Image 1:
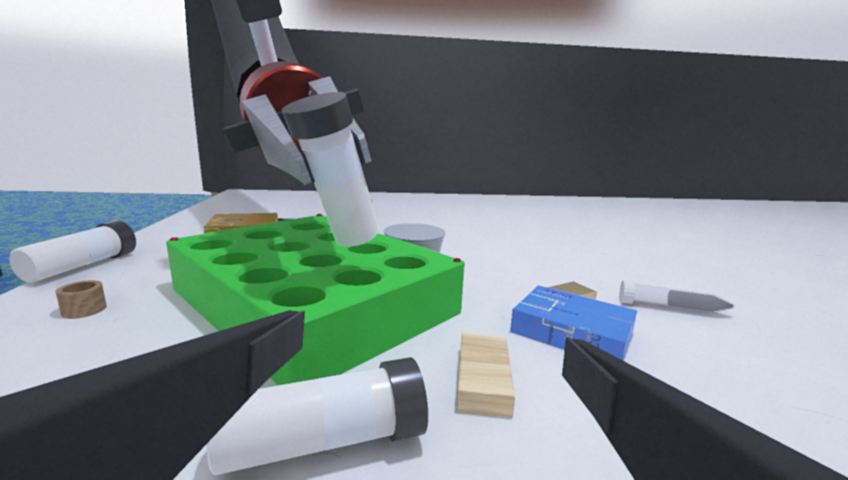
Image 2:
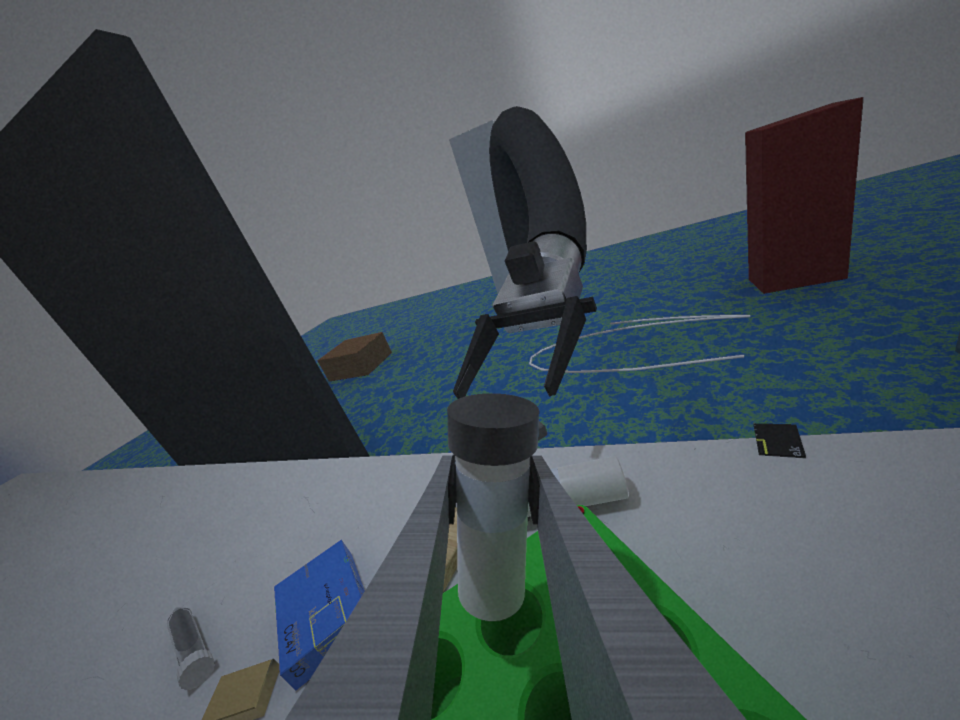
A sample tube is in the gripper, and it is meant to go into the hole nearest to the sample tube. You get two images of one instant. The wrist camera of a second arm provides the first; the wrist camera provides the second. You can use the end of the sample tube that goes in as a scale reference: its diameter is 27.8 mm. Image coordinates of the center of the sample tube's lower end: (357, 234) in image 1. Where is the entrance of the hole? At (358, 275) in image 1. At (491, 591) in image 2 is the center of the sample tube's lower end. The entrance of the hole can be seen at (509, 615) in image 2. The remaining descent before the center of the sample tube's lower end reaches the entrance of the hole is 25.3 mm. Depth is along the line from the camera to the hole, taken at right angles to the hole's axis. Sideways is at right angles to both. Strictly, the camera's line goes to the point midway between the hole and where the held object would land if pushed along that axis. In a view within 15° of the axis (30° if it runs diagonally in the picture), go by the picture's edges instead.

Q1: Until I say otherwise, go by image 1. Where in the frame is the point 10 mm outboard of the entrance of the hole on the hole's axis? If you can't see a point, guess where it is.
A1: (357, 260)
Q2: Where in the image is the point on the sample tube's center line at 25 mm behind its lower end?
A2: (346, 199)
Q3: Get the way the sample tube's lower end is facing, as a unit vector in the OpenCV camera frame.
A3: [0.18, 0.82, 0.54]
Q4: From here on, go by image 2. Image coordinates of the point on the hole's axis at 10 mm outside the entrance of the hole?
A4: (503, 602)
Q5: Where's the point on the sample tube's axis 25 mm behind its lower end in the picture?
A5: (491, 541)
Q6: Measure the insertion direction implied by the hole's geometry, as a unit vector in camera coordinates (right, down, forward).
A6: [0.31, 0.86, 0.39]
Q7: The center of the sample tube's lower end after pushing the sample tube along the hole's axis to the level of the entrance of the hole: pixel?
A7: (508, 626)
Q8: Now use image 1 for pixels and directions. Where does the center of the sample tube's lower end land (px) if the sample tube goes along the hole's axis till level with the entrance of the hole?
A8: (357, 272)
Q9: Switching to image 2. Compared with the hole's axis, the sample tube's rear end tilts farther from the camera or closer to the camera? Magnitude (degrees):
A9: 3° farther
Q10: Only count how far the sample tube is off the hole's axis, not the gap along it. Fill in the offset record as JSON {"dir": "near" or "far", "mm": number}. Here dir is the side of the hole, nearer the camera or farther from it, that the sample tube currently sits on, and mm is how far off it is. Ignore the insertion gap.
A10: {"dir": "near", "mm": 4}
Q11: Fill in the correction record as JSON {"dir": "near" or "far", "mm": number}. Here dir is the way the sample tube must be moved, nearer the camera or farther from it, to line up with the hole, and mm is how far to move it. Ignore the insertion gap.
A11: {"dir": "far", "mm": 4}
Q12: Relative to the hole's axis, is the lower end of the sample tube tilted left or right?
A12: Left
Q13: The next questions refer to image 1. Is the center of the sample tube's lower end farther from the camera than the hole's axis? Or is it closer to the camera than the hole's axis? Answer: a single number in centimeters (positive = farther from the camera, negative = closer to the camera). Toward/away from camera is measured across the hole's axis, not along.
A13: 0.4
